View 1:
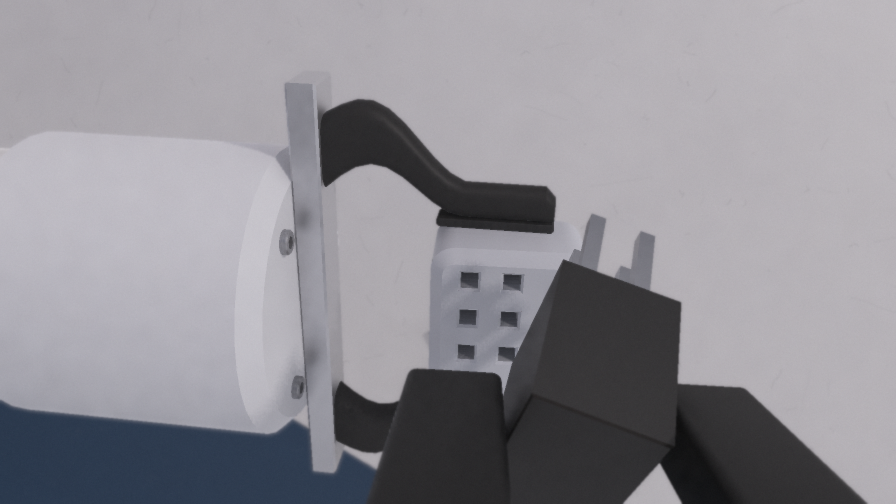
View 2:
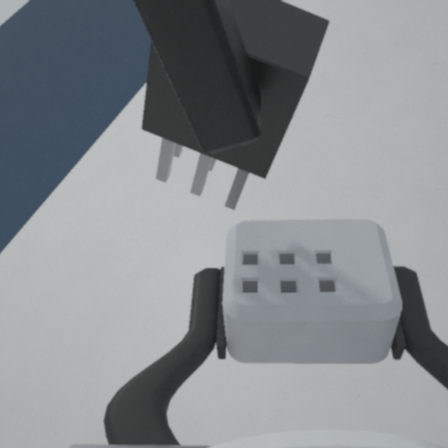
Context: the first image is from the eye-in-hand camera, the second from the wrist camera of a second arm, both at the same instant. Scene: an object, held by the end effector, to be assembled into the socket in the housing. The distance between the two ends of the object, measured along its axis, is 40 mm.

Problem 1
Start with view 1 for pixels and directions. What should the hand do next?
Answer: Swing the object's rear end 15° to the right and 14° nearer to the camera, pivoting on its tip. Roll it 14° anticlockwise, as seen from its rear end. Shift the object 21.0 mm to the left and 14.7 mm further from the camera. Then slide it straight in.
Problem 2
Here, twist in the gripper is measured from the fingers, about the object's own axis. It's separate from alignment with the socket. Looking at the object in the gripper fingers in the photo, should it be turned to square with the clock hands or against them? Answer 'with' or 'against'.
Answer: against
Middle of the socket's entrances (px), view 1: (488, 319)
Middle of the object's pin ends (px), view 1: (601, 264)
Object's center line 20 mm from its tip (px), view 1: (586, 354)
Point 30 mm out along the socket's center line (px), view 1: (487, 418)
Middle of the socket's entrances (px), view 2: (287, 270)
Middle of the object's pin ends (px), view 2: (202, 178)
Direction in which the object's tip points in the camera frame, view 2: [-0.23, 0.50, 0.84]
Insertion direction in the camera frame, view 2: [0.05, 0.69, 0.72]
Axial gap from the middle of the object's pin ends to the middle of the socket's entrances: 11.4 mm
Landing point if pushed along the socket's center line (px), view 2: (207, 216)
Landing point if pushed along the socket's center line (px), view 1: (592, 236)
